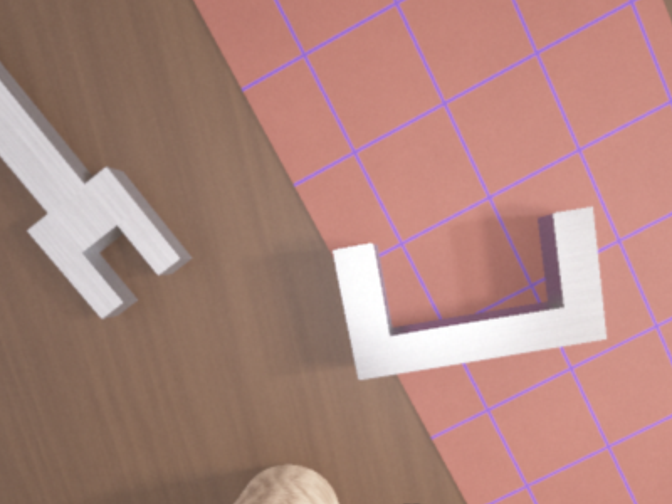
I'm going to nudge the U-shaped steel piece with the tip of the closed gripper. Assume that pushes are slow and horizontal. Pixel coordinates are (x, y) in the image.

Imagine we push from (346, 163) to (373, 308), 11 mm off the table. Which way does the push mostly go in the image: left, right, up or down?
down

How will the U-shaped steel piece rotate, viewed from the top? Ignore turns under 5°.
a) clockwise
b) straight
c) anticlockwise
c
